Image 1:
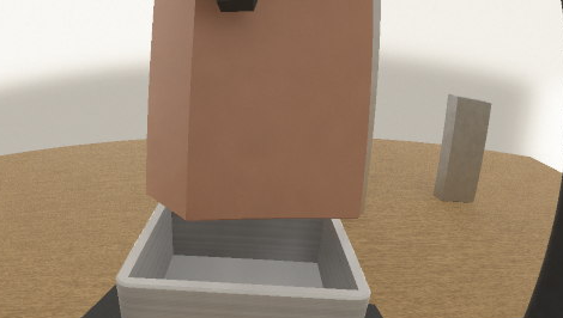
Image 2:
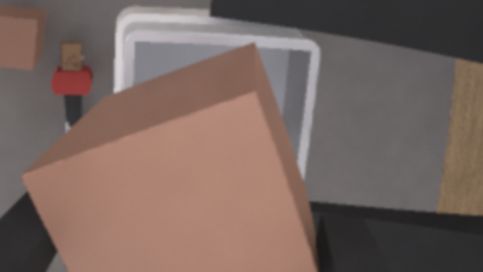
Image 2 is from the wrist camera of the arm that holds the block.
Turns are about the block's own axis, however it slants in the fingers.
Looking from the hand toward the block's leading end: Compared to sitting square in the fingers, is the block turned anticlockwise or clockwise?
Anticlockwise
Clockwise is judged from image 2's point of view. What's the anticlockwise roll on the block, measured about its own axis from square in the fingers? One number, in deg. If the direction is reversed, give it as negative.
25
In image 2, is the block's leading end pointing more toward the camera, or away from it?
Away
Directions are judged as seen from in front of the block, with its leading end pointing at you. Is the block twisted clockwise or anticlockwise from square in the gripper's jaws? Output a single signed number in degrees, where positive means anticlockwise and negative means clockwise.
-25
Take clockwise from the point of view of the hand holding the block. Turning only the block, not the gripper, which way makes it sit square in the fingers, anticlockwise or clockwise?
Clockwise
